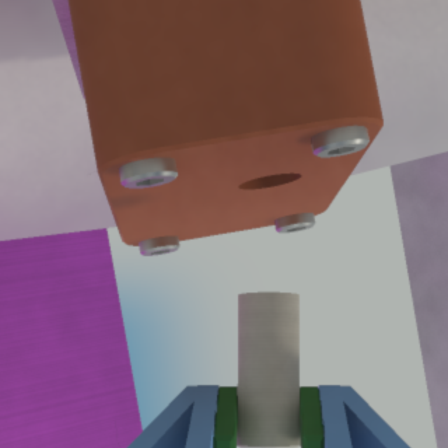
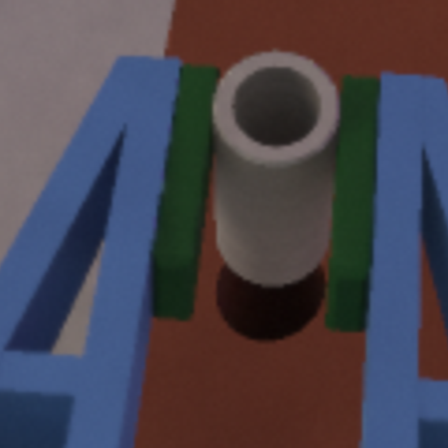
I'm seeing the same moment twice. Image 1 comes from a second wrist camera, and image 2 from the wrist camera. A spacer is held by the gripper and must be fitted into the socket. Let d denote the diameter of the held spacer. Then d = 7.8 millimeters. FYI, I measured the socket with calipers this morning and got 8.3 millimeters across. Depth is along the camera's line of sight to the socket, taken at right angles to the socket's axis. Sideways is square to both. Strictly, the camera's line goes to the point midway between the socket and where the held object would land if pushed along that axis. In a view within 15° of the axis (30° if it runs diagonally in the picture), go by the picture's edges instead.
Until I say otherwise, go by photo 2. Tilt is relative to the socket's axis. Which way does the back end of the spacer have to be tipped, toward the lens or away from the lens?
Away from the lens

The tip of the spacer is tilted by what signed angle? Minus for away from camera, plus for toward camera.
-5°

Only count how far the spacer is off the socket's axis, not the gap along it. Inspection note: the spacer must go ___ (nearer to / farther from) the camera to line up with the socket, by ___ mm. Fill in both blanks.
Farther from, 2.9 mm

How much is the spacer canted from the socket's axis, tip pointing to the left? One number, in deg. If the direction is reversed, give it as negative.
9

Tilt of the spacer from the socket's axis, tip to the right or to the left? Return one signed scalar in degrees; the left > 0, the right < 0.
9

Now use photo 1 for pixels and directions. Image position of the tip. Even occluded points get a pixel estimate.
(268, 295)

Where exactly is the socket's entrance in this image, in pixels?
(270, 181)

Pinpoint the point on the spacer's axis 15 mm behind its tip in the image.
(268, 414)

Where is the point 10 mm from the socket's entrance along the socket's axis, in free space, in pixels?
(283, 257)

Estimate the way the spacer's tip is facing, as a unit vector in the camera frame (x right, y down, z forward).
[0.00, -1.00, 0.07]

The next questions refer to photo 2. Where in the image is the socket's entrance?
(270, 287)

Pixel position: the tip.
(273, 231)

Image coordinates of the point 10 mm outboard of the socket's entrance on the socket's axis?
(247, 232)

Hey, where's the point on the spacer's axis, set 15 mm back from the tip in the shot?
(275, 135)

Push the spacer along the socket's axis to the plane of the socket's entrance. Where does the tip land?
(305, 312)

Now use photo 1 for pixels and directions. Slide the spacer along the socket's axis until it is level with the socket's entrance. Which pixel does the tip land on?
(248, 182)

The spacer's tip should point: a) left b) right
a
